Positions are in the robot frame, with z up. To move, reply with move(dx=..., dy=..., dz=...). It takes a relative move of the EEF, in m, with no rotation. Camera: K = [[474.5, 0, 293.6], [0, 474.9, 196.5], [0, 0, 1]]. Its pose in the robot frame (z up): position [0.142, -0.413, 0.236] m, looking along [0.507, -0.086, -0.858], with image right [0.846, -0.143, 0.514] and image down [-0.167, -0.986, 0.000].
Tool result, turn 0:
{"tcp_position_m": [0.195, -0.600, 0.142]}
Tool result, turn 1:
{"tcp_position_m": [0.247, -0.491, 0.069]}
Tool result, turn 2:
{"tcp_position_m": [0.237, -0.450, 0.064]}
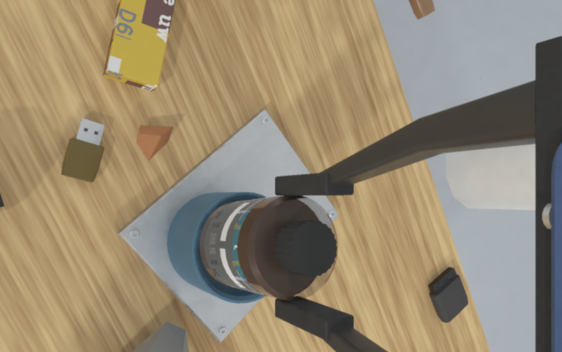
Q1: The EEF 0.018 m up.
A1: move(dx=0.000, dy=0.000, dz=0.018)
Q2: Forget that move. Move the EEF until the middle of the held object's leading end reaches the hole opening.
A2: move(dx=0.008, dy=-0.005, dz=-0.010)
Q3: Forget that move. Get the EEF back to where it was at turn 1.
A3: move(dx=0.010, dy=-0.041, dz=0.005)
